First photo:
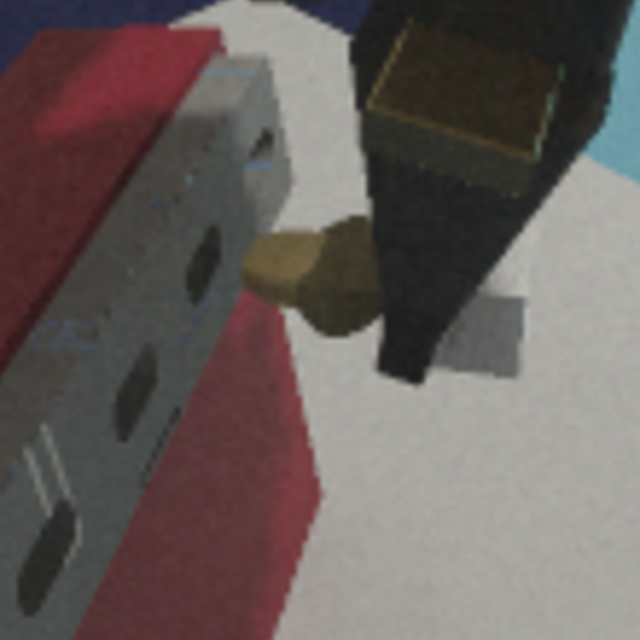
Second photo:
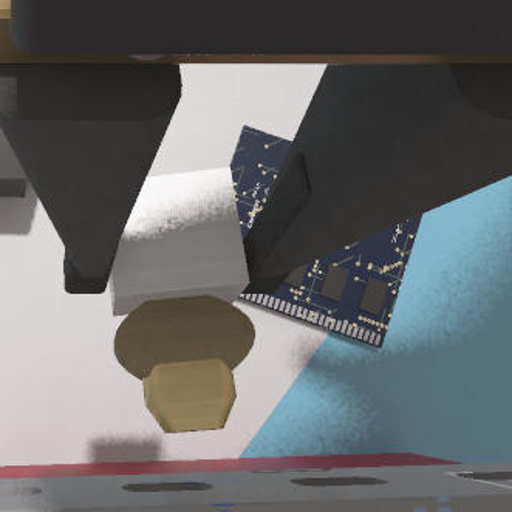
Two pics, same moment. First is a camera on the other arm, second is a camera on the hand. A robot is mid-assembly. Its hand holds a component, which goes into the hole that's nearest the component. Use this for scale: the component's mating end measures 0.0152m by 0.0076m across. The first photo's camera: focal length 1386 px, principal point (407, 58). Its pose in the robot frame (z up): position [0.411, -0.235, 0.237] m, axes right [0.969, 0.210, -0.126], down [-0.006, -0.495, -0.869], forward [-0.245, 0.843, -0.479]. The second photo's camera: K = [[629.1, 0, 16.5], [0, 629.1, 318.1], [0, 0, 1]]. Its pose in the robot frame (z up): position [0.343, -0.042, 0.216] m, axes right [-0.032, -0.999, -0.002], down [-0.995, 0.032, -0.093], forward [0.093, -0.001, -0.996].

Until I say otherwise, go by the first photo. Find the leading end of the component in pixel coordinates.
(250, 262)

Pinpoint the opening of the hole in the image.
(205, 264)

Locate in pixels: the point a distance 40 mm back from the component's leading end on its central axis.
(502, 294)

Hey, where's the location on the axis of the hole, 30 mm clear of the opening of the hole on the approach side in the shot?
(382, 270)

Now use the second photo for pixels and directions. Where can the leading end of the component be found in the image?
(194, 430)

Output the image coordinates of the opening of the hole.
(167, 486)

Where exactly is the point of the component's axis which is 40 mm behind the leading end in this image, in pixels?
(164, 212)

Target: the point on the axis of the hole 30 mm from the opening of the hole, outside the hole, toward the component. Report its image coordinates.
(158, 316)

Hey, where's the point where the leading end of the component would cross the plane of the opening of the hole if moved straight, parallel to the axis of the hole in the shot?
(197, 490)

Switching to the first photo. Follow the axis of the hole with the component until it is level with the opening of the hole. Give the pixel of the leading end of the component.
(191, 260)

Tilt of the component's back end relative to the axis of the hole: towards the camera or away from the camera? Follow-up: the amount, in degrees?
Away, 7°

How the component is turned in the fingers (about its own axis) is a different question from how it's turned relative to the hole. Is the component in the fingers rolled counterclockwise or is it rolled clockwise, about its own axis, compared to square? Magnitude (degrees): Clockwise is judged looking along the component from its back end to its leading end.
Clockwise, 7°

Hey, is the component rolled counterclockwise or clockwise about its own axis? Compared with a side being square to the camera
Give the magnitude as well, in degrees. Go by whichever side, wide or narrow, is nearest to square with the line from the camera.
Can't tell exactly from this view: somewhere between 26° counterclockwise and 54° counterclockwise. A closer look or another angle would help.

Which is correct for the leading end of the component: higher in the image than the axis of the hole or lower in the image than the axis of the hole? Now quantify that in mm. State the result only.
Higher, 0.5 mm

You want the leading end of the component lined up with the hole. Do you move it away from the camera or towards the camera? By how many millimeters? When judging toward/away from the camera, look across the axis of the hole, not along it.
Away, 5.8 mm

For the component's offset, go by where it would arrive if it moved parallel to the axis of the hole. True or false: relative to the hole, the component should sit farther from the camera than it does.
True

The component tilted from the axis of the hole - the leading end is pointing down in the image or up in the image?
Up

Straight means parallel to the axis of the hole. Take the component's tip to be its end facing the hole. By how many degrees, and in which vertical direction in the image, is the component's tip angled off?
5° up

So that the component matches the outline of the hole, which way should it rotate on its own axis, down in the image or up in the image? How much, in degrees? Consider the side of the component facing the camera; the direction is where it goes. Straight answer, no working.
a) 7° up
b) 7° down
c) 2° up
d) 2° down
b
